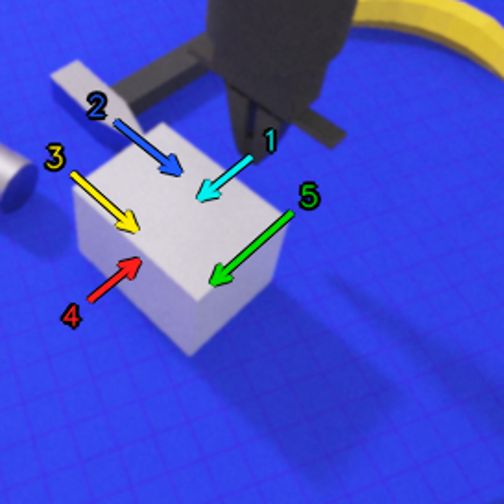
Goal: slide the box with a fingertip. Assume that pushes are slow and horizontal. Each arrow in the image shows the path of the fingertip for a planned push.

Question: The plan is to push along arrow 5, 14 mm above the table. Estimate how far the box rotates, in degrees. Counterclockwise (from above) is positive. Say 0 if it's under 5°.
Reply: -23
